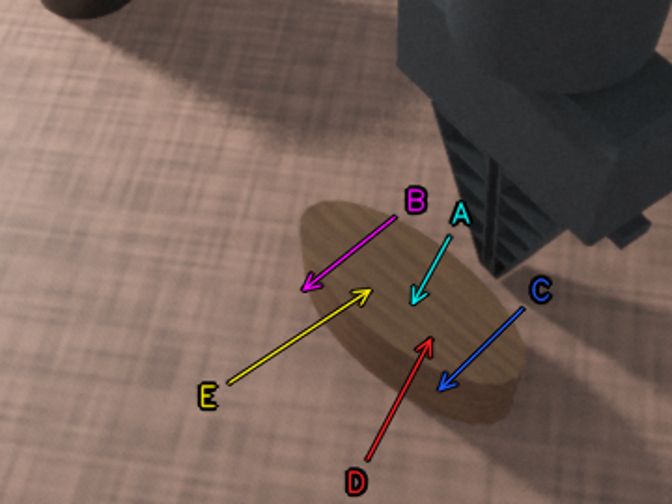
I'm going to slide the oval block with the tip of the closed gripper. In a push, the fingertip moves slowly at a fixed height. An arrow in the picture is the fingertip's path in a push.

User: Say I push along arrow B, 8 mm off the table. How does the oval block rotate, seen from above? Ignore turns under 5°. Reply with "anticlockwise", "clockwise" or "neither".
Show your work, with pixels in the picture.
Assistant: The push goes from [394, 217] to [304, 289].
In the picture, it goes mostly left.
The center of mass is at [406, 311]. Projected to the push's height, it's at [405, 323].
The push's line passes above the center of mass.
Pushing left, above the center of mass, turns it counterclockwise.
Answer: anticlockwise
